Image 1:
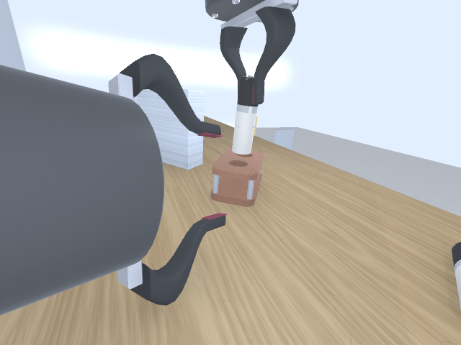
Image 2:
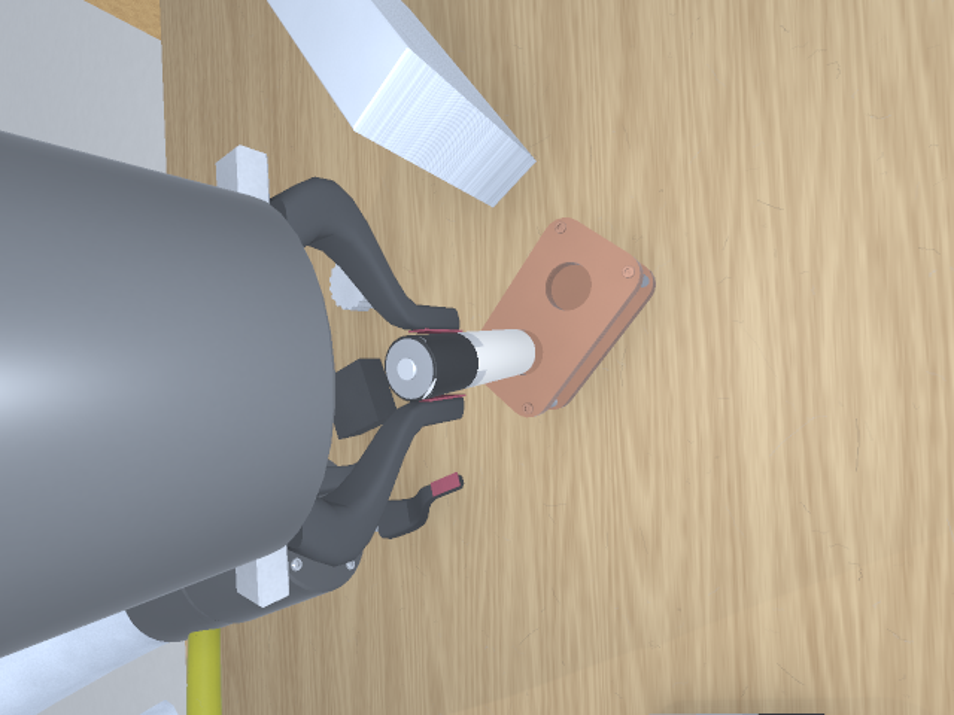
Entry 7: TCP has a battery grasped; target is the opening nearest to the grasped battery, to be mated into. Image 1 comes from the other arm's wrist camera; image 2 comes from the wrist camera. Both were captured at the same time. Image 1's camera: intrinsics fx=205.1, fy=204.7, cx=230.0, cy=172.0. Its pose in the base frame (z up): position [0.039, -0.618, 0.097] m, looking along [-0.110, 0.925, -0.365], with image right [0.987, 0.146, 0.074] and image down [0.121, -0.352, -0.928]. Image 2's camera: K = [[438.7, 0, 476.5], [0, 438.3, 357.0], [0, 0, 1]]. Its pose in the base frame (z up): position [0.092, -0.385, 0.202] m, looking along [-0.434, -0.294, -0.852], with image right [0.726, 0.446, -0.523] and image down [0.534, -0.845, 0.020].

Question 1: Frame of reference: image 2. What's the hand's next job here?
Tilt the battery's tail end 3.6 deg up in the image, pivoting on its leading end. Shift the battery 2.4 mm farther from the camera. Then push it straight in.
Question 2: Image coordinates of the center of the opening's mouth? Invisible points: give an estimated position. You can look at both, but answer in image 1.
[238, 163]
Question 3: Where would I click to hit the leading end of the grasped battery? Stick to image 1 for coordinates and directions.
[241, 151]
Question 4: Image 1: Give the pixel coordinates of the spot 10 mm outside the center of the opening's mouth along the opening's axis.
[239, 153]
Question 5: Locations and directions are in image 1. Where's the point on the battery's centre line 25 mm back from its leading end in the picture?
[244, 125]
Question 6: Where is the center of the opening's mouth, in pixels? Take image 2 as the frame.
[521, 352]
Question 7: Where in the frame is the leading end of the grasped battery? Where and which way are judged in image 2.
[514, 352]
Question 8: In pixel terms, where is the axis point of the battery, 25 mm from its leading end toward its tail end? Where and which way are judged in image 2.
[482, 357]
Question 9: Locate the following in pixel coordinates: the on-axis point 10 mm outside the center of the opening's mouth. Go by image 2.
[511, 352]
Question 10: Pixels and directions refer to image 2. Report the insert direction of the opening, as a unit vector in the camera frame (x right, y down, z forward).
[0.52, -0.02, 0.85]
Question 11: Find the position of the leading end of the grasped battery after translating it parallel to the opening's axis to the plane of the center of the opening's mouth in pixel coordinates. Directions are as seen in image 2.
[527, 351]
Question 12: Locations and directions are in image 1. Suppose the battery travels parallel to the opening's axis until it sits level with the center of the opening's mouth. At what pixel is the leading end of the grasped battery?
[240, 163]
